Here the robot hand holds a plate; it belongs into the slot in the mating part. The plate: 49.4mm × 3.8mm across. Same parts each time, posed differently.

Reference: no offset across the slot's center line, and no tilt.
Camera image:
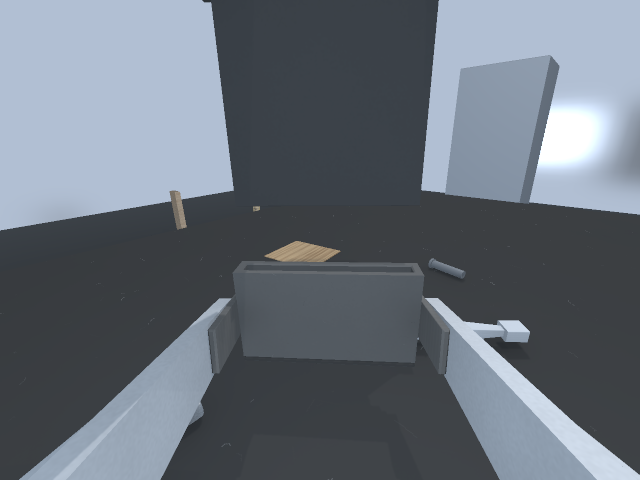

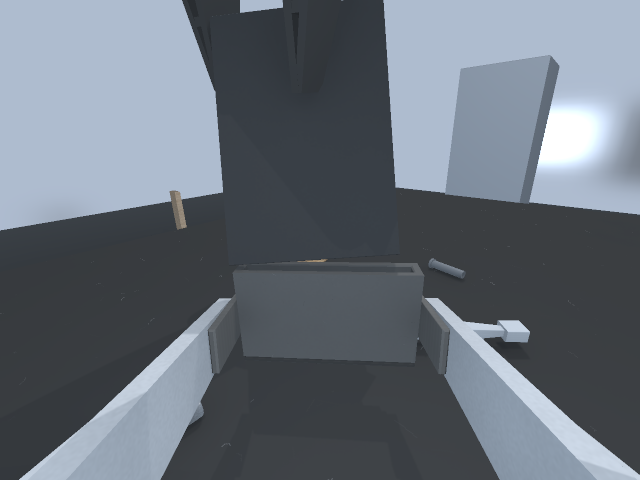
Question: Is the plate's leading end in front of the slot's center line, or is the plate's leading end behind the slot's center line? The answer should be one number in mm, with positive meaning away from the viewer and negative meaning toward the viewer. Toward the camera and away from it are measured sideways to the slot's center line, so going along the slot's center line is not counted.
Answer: 0
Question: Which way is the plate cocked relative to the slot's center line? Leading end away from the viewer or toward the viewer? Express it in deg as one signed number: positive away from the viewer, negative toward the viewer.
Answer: -18
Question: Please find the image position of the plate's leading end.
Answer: (313, 259)

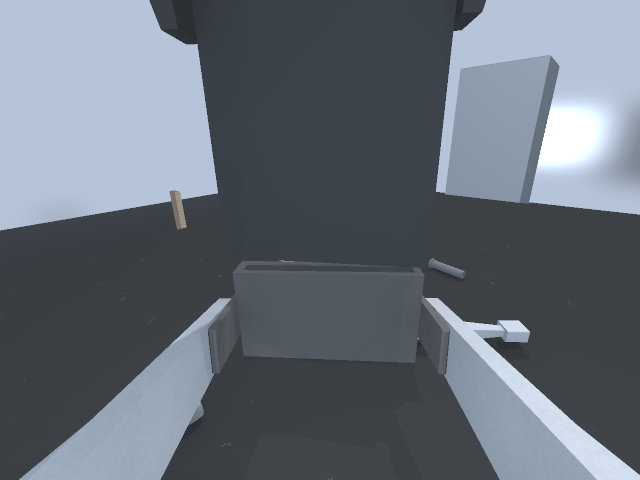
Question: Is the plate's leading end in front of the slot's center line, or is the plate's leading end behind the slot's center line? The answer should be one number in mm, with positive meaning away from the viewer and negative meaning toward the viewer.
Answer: -12
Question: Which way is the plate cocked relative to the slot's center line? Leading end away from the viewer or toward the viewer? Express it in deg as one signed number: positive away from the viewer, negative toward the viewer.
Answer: 0
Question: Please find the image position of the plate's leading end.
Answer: (322, 259)

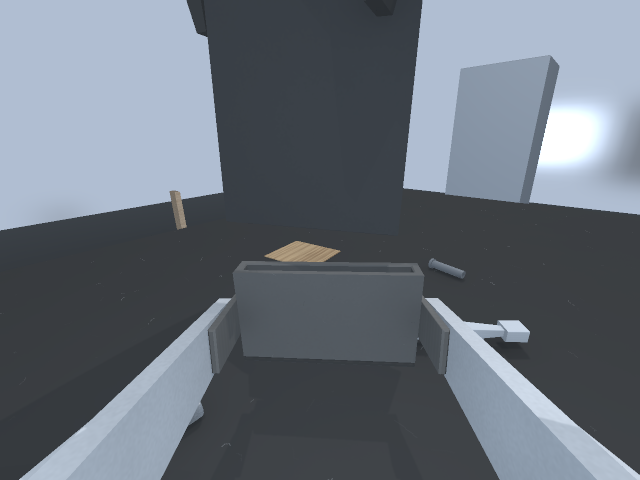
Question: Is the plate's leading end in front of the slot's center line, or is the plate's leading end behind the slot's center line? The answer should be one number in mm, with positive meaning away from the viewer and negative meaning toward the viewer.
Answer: 1
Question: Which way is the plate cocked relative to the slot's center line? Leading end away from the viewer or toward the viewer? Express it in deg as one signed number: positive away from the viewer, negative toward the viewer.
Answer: 0
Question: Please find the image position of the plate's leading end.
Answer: (308, 226)

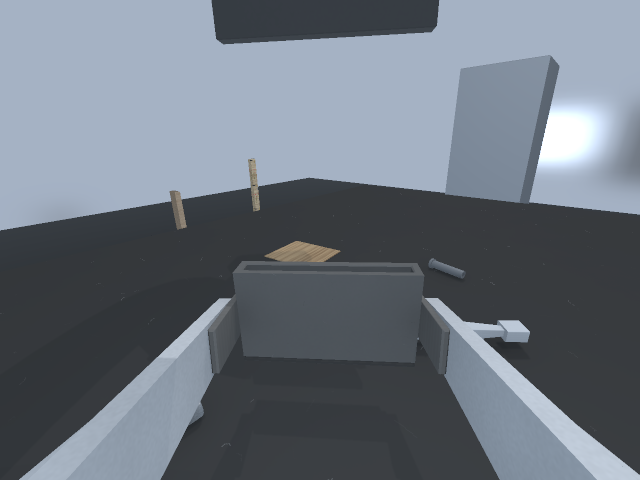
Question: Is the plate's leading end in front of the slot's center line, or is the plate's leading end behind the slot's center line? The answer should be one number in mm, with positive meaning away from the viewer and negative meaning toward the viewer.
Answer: 0
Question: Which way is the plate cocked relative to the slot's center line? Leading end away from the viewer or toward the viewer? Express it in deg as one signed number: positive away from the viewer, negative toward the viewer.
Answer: 0
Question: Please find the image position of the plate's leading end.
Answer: (323, 36)
